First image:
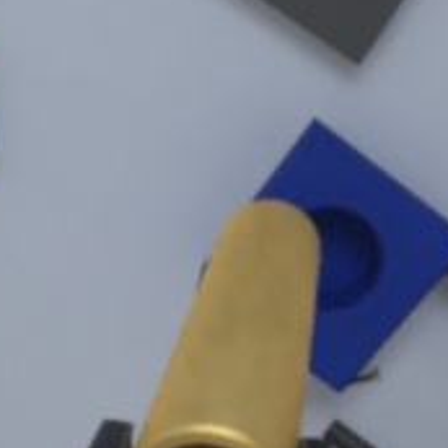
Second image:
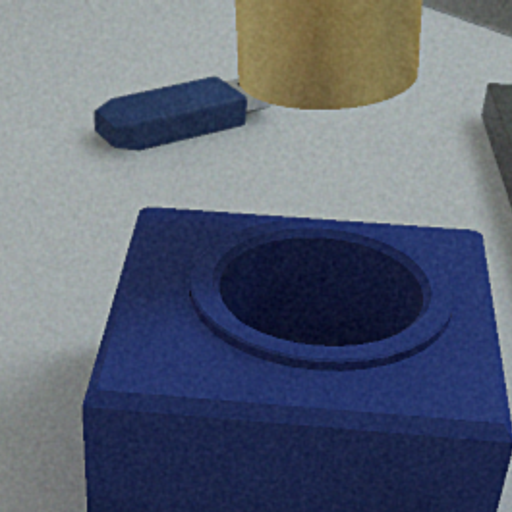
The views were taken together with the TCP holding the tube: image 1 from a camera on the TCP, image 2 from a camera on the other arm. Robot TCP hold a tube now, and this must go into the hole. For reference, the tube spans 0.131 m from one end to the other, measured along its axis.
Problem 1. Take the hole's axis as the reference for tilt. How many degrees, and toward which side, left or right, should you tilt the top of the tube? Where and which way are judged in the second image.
5 degrees, right
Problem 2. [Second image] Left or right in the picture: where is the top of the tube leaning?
Left
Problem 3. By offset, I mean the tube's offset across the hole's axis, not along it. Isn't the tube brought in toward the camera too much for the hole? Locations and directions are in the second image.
No
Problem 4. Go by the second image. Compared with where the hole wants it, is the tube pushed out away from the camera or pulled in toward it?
Pushed out
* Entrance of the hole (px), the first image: [327, 261]
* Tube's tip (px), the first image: [268, 250]
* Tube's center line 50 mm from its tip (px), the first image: [251, 318]
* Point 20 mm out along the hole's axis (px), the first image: [330, 281]
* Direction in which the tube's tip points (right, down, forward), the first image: [0.13, -0.46, 0.88]
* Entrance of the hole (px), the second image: [321, 283]
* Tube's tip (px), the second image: [327, 74]
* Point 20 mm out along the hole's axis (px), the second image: [333, 173]
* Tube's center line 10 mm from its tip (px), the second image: [327, 13]
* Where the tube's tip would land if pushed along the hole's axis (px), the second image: [313, 218]
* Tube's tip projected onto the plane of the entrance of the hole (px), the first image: [269, 226]
